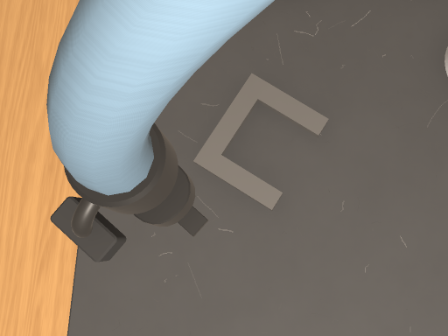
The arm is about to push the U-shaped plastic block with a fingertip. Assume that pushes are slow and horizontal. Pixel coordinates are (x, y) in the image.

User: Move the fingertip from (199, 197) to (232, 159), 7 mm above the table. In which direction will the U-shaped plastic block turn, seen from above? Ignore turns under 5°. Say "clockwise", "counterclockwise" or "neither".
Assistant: neither
